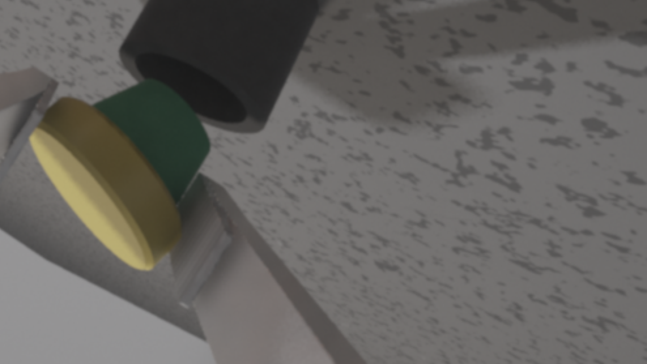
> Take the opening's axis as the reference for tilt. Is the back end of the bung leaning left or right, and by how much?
Left, 18.7°

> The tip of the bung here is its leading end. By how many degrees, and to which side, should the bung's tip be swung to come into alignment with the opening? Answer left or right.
18.7 degrees, left

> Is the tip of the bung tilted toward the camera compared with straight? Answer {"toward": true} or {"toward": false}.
{"toward": false}

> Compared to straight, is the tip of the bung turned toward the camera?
No

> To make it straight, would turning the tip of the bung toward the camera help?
Yes
